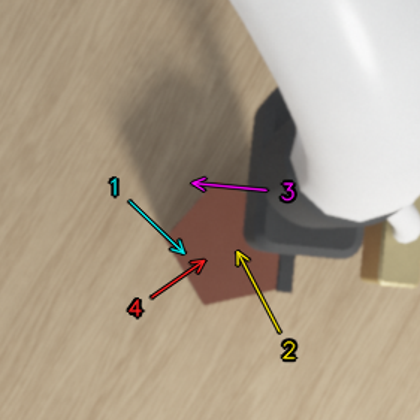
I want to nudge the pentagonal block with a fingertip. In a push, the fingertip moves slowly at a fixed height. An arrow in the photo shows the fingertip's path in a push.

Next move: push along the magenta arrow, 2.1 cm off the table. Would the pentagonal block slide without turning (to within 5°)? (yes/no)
no
